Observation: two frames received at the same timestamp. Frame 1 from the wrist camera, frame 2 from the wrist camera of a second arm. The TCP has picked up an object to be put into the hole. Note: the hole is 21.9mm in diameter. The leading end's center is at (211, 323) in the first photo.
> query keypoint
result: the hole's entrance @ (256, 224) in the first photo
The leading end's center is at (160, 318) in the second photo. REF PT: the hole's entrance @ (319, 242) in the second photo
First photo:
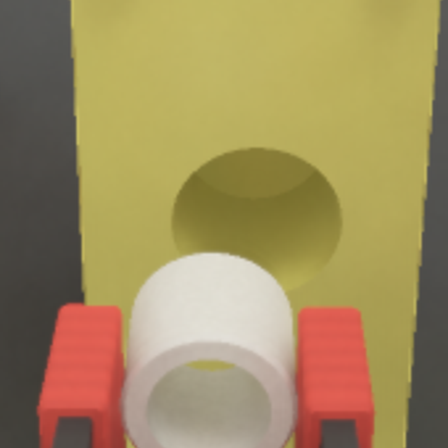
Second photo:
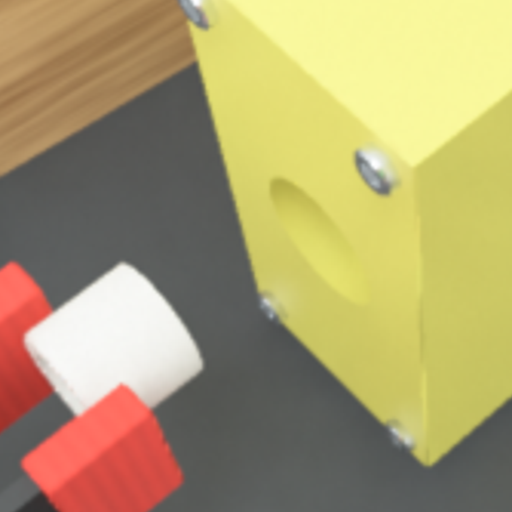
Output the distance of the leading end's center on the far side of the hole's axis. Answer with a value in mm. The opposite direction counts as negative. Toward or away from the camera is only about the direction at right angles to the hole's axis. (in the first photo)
-1

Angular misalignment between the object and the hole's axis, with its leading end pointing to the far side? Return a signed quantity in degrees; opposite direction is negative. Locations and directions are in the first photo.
2
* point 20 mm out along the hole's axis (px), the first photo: (258, 312)
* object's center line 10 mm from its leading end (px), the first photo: (210, 375)
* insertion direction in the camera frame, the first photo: [0.00, -0.42, 0.91]
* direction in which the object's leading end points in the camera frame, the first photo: [0.00, -0.39, 0.92]
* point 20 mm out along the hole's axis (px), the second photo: (210, 328)
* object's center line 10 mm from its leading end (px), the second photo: (102, 361)
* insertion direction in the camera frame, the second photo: [0.75, -0.63, 0.23]
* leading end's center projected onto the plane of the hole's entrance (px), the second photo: (294, 213)
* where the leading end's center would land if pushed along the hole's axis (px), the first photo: (215, 215)

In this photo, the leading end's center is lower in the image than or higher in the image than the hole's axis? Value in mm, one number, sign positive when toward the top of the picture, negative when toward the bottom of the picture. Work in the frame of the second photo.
5

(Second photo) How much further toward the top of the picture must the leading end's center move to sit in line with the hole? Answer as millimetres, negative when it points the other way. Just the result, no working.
-5
